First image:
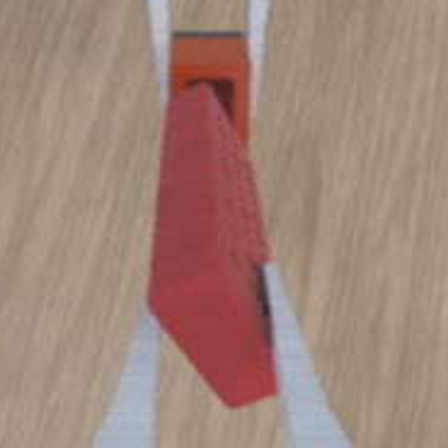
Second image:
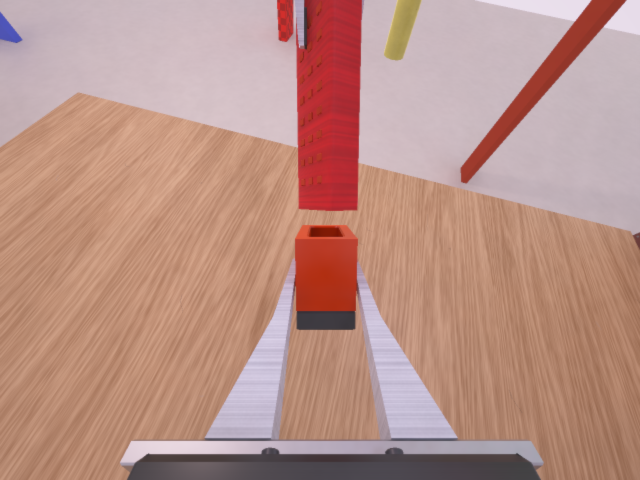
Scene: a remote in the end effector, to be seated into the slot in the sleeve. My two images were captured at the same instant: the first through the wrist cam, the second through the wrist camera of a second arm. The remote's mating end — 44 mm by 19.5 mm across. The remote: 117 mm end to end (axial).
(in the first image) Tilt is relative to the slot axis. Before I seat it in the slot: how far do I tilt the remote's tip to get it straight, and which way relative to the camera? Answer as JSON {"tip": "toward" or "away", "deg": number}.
{"tip": "away", "deg": 2}

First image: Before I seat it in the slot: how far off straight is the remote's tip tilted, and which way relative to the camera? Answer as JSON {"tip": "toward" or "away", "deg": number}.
{"tip": "toward", "deg": 2}

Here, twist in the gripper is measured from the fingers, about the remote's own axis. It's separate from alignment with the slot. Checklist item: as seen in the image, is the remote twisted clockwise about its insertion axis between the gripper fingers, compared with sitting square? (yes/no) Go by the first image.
No

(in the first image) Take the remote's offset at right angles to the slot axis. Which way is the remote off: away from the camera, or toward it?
toward

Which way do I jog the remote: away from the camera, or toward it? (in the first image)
away

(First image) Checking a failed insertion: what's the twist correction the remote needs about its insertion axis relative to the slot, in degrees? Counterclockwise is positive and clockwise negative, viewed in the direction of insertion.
-28°
